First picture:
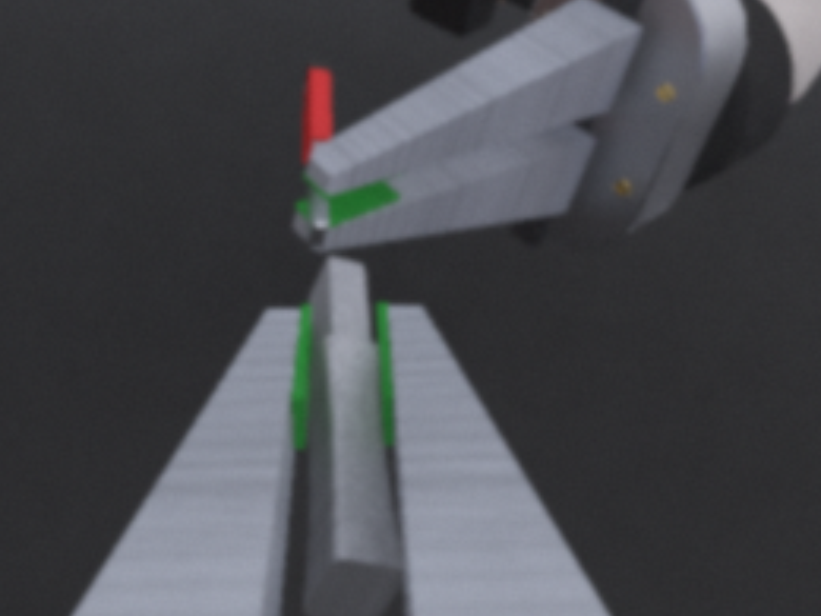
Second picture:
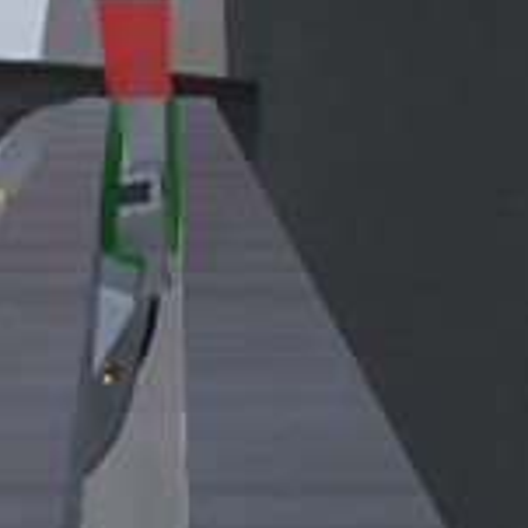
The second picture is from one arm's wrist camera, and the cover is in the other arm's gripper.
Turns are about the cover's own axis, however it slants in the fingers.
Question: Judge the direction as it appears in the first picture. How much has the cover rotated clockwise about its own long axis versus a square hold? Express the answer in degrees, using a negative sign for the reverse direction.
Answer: +23.1

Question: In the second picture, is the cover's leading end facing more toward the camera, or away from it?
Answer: Toward

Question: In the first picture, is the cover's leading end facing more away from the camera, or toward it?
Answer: Away
